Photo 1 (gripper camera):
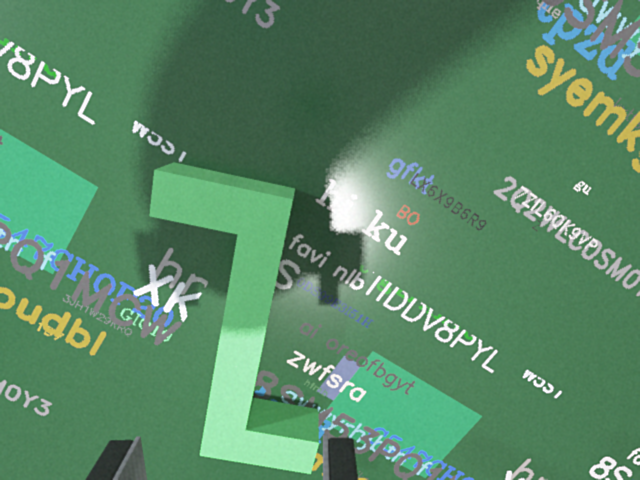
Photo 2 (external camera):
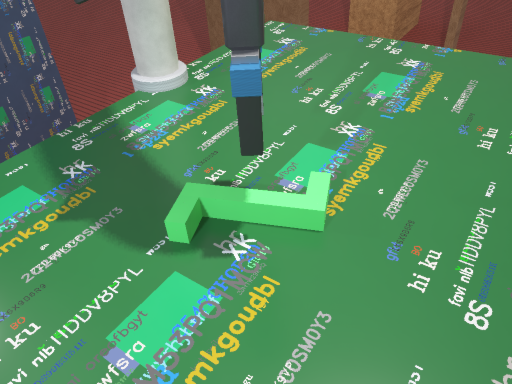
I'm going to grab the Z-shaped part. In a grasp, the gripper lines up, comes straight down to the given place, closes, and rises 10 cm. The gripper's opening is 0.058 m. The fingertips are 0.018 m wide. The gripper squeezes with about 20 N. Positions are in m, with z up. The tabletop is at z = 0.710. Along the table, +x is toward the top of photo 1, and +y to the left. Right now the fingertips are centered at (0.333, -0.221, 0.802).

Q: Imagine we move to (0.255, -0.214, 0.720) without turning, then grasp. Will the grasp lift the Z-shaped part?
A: No
